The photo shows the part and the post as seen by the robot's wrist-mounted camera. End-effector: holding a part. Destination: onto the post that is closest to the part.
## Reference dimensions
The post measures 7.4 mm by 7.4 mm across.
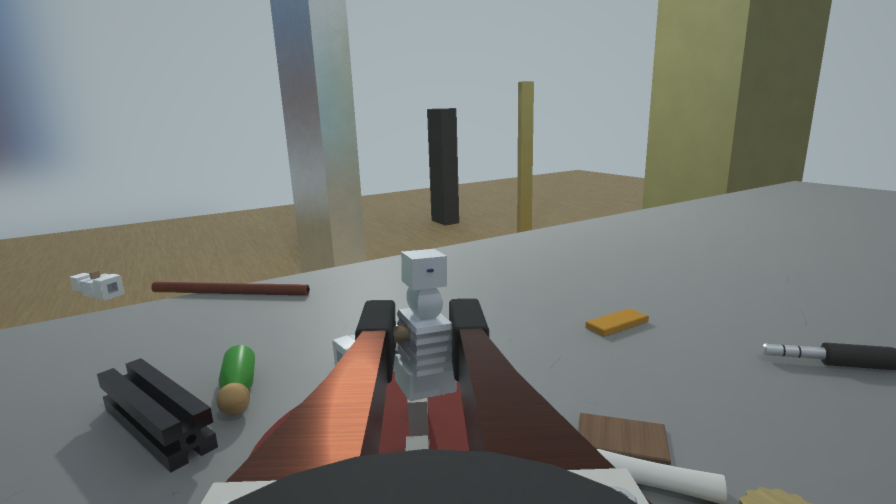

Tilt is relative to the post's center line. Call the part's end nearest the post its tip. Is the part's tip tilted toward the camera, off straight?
Yes.
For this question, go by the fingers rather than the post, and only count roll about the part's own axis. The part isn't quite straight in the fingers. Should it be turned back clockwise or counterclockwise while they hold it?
It should be turned back clockwise, 19 degrees.
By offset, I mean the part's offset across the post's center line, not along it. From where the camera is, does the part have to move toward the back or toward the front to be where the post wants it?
front
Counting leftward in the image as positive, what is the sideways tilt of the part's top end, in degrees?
-2°
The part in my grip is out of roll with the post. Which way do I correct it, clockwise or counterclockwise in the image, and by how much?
Clockwise, by 19°.
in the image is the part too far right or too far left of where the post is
too far right
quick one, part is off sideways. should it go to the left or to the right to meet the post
to the left
